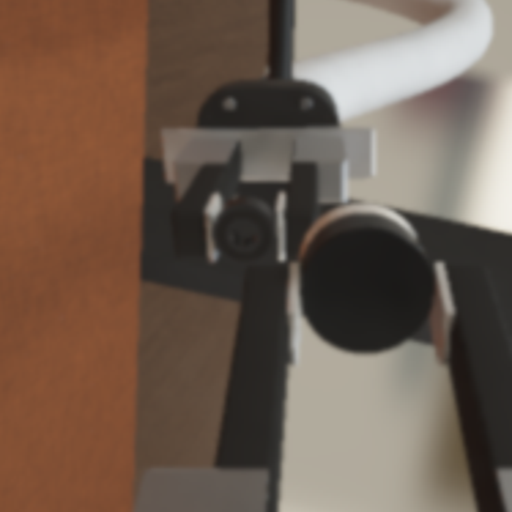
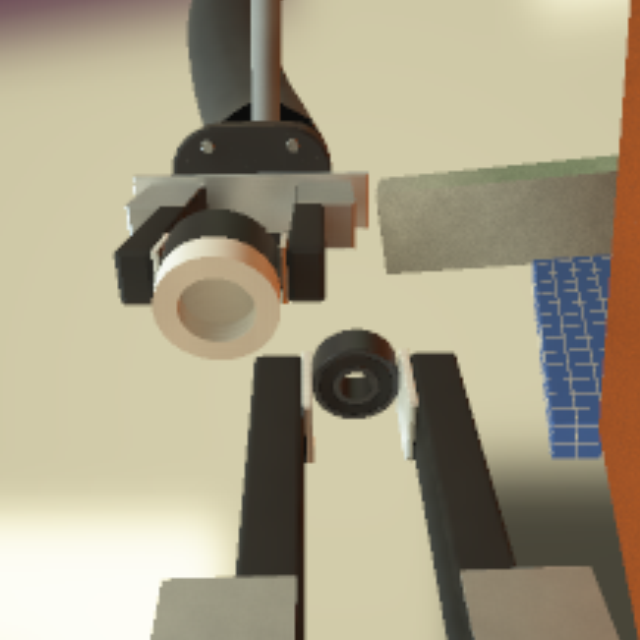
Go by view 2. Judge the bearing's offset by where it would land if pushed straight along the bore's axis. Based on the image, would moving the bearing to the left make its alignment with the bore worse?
No
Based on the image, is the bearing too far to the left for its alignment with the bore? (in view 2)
No
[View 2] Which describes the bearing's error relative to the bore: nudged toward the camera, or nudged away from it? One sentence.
It's nudged toward the camera.
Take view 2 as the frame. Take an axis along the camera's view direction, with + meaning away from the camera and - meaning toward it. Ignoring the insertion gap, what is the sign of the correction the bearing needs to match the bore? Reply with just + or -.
+
